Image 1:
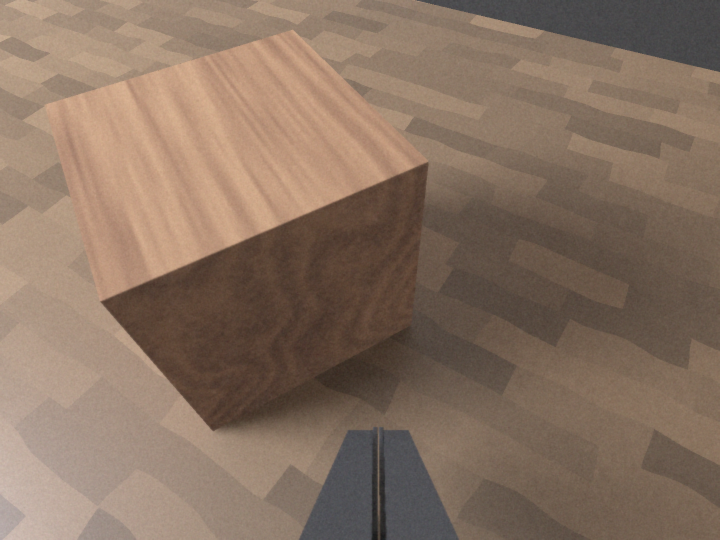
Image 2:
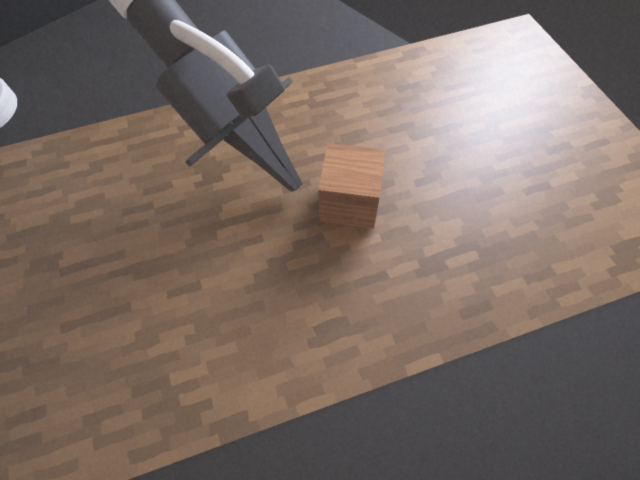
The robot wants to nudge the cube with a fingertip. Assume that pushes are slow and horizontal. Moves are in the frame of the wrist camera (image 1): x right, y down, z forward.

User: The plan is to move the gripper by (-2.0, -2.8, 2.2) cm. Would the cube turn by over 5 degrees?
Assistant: No

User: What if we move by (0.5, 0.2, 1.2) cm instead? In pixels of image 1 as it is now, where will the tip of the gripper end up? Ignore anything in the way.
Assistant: (401, 444)
